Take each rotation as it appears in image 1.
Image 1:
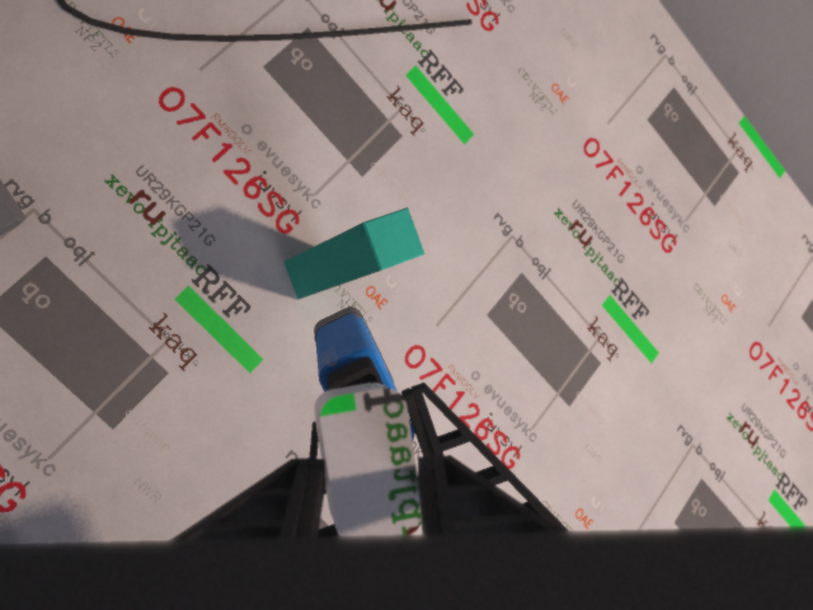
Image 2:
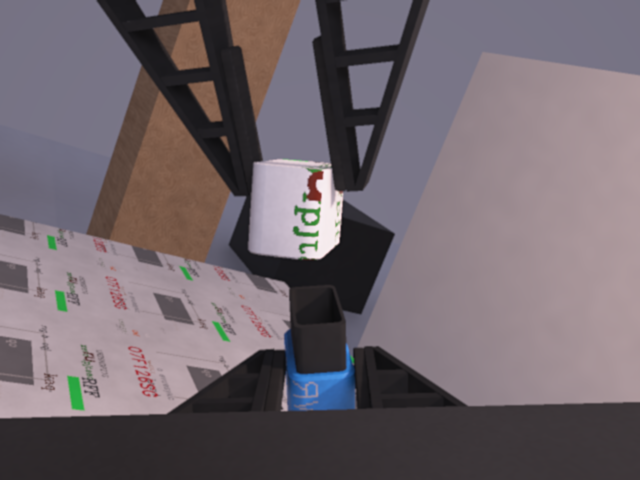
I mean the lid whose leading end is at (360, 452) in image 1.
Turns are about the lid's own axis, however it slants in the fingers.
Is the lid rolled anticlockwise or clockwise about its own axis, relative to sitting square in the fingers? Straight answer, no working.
Anticlockwise
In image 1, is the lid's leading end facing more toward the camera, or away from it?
Away
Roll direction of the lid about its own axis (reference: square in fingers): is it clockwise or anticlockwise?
Anticlockwise
